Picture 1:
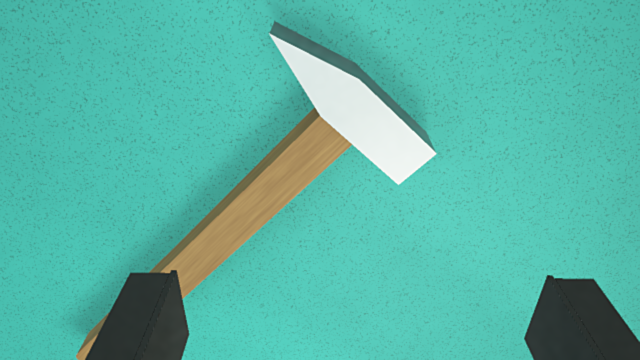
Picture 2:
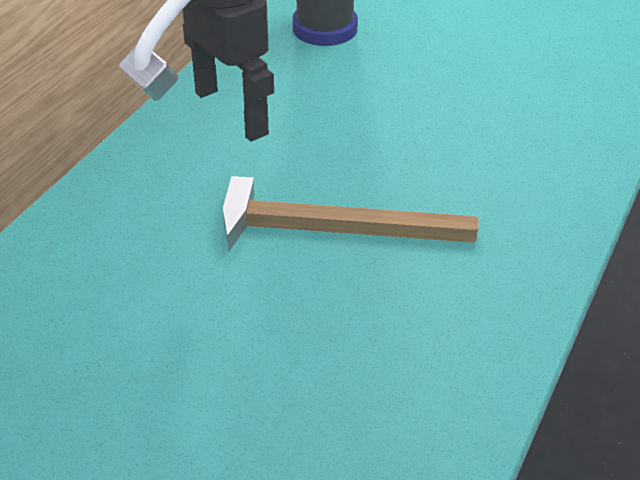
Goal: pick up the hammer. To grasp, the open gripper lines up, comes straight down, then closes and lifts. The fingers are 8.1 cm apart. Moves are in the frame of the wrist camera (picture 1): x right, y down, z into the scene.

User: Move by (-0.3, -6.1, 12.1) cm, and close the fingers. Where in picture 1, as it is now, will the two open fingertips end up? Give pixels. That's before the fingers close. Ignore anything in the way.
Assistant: (251, 113) and (413, 116)

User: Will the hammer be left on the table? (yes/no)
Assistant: yes
